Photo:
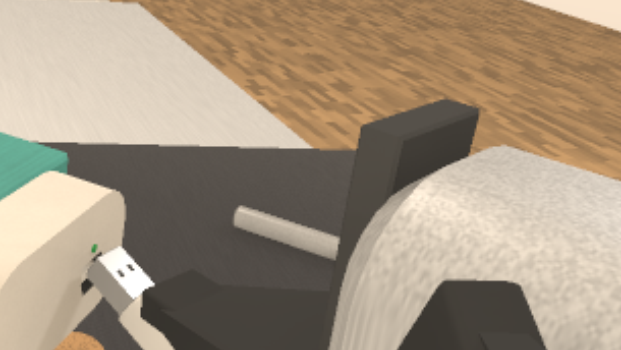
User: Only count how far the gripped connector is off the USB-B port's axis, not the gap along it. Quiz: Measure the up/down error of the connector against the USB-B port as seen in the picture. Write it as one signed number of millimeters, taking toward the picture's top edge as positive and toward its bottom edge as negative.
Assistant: +3.5 mm

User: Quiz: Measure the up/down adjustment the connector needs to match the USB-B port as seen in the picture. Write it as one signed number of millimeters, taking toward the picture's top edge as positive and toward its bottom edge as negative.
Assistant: -3.5 mm

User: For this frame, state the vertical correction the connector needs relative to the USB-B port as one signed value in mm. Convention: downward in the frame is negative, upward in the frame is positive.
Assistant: -3.5 mm

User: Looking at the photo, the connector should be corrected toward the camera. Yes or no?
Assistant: No

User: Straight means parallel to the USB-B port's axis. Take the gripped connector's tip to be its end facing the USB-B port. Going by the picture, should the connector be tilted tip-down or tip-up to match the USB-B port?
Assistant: tip-down

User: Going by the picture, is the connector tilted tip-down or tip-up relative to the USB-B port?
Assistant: tip-up
